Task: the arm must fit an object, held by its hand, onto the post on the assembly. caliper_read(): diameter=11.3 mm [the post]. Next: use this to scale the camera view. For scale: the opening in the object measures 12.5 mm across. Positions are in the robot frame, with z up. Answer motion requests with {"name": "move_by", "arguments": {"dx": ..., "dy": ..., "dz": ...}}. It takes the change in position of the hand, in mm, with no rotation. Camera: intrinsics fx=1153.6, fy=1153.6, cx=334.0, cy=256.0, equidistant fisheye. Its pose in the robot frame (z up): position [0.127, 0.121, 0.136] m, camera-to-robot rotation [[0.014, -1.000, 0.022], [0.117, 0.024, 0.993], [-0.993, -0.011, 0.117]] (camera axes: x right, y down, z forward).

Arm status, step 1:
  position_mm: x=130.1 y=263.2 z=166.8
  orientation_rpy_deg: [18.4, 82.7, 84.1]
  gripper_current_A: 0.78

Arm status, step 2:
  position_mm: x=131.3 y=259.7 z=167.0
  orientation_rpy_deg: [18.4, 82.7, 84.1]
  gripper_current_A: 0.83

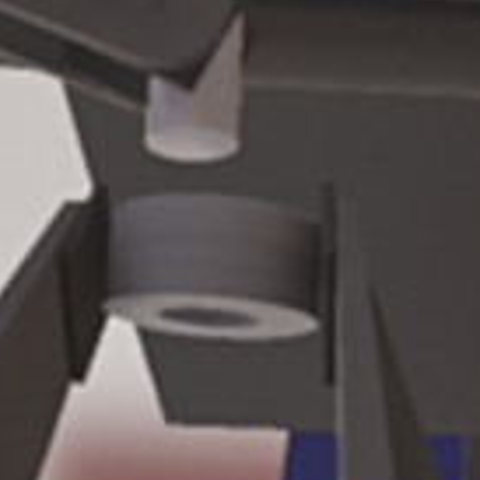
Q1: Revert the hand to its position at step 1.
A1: {"name": "move_by", "arguments": {"dx": -1.2, "dy": 3.5, "dz": -0.2}}
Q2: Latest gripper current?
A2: 0.83 A
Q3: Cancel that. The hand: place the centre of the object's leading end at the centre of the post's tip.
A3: {"name": "move_by", "arguments": {"dx": 9.9, "dy": -0.6, "dz": 3.3}}
